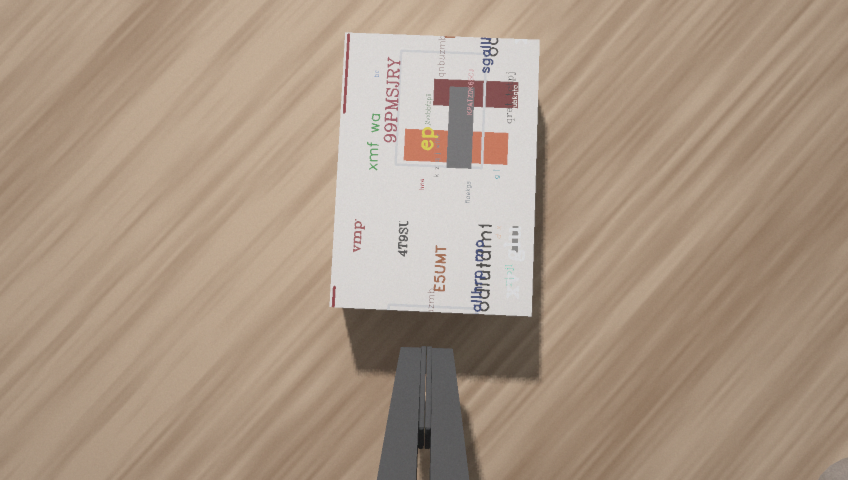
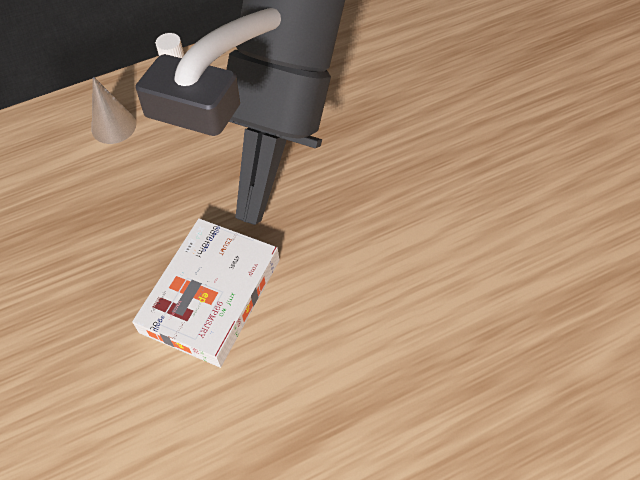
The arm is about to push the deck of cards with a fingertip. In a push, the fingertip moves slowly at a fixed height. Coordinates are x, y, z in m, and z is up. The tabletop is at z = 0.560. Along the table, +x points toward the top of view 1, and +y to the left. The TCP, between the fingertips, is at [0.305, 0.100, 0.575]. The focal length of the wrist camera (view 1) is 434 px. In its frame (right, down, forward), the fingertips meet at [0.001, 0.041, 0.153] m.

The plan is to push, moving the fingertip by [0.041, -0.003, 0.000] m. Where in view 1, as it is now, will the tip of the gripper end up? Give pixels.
[435, 241]

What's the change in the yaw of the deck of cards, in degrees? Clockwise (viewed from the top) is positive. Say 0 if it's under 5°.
0

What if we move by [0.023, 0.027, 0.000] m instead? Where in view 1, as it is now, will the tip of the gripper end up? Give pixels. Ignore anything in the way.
[350, 289]

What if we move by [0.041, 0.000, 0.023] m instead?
[426, 235]

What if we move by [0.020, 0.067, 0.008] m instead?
[228, 300]
